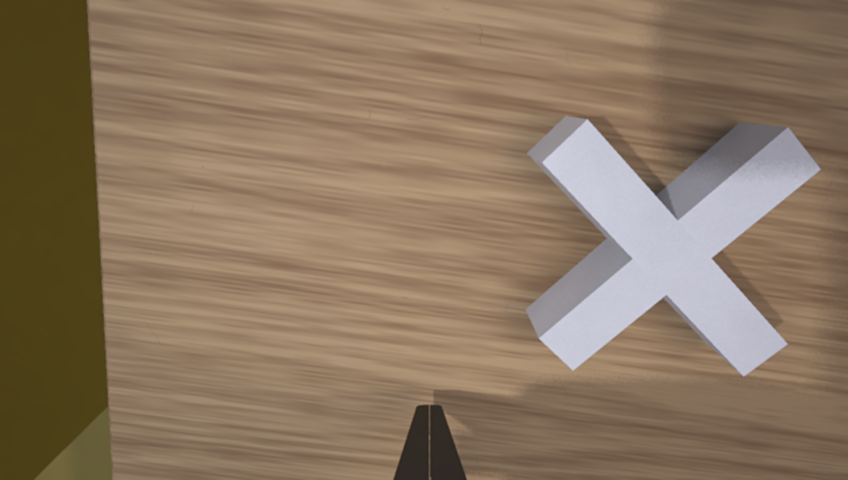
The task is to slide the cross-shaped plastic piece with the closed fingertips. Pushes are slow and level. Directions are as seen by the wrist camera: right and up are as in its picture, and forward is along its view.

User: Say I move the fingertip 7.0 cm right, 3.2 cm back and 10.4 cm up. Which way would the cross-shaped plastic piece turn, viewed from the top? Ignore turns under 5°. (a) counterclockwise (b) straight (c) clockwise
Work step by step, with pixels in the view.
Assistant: The push goes from (429, 410) to (659, 109).
In the view, it goes mostly up.
The center of mass is at (655, 247).
The push's line passes left of the center of mass.
Pushing up, left of the center of mass, turns it clockwise.
Answer: c
